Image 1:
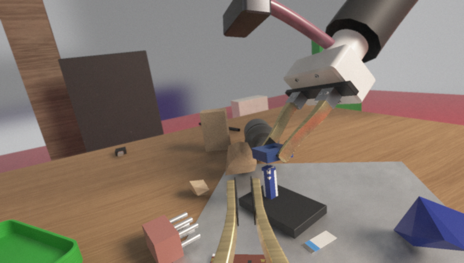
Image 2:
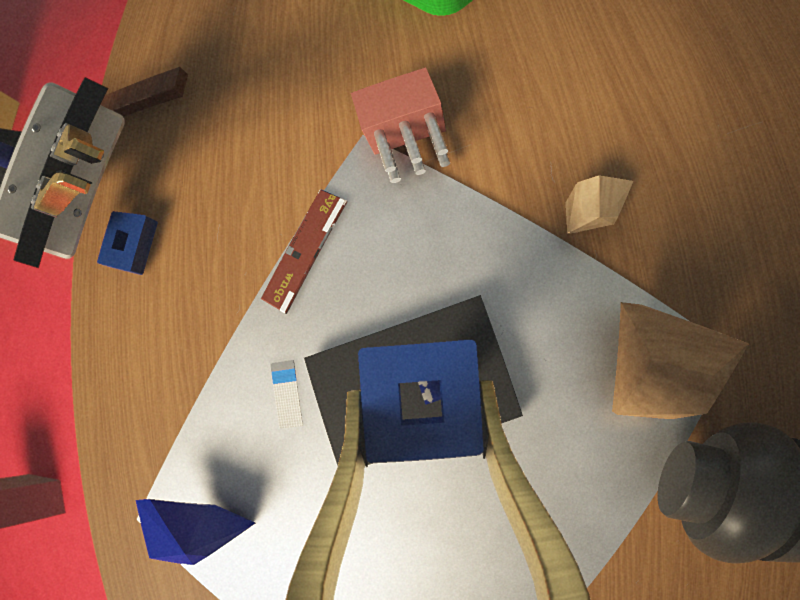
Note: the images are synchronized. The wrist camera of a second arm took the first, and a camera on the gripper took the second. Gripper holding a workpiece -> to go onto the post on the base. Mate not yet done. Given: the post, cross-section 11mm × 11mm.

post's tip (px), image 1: (268, 167)
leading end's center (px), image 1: (272, 157)
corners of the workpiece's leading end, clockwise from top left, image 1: (252, 158), (276, 152), (293, 157), (266, 163)
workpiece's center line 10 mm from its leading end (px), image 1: (271, 148)
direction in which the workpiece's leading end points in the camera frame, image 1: [0.13, 0.98, 0.13]
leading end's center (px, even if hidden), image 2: (420, 398)
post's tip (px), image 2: (436, 383)
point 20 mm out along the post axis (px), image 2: (428, 385)
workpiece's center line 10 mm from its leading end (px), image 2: (421, 402)
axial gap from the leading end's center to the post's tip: 11.7 mm
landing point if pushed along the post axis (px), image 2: (425, 396)
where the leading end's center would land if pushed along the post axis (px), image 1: (273, 167)
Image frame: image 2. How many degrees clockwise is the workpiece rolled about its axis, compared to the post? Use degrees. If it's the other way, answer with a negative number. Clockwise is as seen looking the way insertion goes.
14
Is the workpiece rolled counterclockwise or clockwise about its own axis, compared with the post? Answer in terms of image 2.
clockwise
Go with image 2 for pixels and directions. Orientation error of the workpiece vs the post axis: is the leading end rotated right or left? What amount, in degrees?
8° left
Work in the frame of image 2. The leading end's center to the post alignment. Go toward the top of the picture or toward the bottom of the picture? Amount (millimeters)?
4.2 mm up
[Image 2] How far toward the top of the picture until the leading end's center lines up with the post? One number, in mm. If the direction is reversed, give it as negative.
4.2
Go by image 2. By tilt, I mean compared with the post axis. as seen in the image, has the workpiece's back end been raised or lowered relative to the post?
it's been lowered.
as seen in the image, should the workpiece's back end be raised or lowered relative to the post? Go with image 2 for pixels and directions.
it should be raised.
